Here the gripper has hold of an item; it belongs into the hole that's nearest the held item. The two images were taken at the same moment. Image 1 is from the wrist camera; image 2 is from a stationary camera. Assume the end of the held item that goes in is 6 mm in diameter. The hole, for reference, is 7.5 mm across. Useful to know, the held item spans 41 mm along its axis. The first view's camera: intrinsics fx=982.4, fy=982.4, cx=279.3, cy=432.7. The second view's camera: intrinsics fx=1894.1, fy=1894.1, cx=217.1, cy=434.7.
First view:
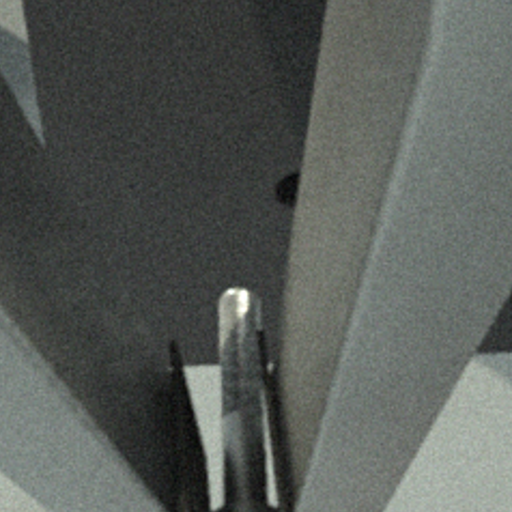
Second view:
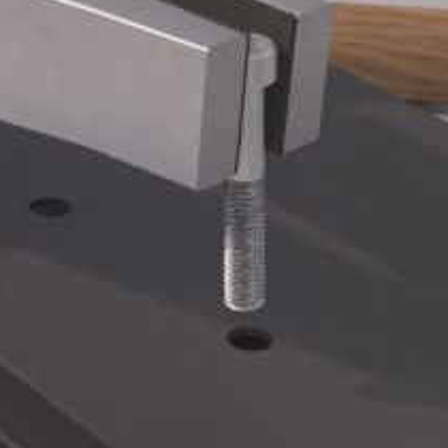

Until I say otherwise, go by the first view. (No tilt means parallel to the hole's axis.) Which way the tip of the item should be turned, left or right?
It should be turned to the left.
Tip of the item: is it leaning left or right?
Right.
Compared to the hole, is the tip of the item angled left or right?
Right.
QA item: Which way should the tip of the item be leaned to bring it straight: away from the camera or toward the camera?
The tip should be leaned 4° toward the camera.
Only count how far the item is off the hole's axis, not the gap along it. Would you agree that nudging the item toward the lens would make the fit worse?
No
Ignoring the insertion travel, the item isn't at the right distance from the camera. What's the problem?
It's too far from the camera.
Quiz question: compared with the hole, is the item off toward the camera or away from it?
Away from it
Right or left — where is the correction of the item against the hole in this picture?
Right
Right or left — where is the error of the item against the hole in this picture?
Left
